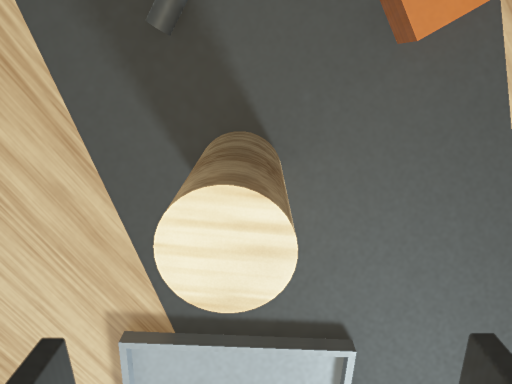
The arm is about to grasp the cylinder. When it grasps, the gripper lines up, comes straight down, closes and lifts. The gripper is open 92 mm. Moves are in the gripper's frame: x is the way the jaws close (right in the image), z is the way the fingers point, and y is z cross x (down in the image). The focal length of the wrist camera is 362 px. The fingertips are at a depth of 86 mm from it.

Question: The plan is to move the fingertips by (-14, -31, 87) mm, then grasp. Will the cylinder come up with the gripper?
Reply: No
